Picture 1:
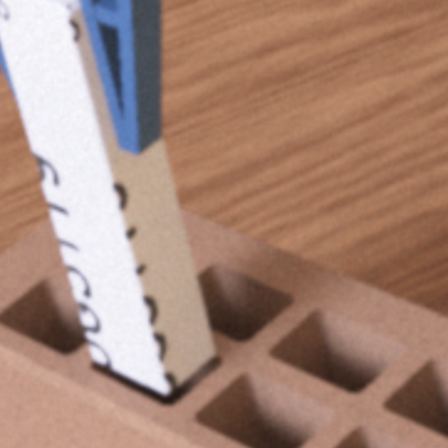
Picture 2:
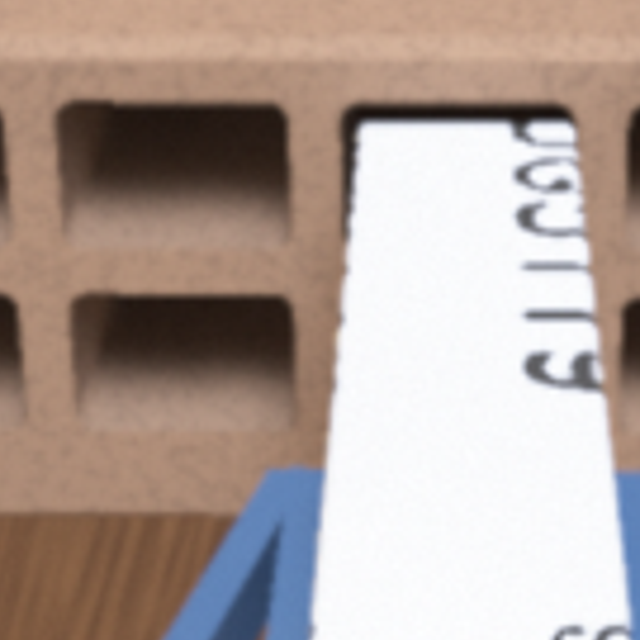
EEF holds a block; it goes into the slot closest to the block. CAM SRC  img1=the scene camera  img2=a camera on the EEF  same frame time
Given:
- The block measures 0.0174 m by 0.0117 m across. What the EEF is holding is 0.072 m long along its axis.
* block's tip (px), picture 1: (155, 359)
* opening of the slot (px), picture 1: (155, 363)
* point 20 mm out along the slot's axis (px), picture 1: (130, 267)
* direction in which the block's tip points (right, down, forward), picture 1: [0.22, 0.79, 0.57]
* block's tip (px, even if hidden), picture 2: (466, 185)
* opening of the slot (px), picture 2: (457, 177)
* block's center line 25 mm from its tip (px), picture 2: (467, 336)
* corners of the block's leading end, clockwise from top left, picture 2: (370, 130), (562, 130), (559, 239), (372, 238)
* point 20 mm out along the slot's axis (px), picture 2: (455, 294)
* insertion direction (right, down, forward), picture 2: [0.02, -0.39, 0.92]
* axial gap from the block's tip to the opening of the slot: 0 mm
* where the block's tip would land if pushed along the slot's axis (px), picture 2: (466, 184)
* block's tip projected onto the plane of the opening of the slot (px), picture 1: (155, 360)
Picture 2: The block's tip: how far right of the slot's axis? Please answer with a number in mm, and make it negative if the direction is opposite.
1
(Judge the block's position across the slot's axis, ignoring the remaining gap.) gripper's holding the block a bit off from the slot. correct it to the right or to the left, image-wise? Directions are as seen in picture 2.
to the left
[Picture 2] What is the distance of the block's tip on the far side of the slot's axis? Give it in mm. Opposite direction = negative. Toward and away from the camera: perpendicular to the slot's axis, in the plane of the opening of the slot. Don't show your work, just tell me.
1
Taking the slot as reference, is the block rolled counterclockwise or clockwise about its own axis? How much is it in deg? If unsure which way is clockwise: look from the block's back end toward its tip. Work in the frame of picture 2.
0 degrees
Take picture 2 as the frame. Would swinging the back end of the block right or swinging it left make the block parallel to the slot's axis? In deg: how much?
0 degrees
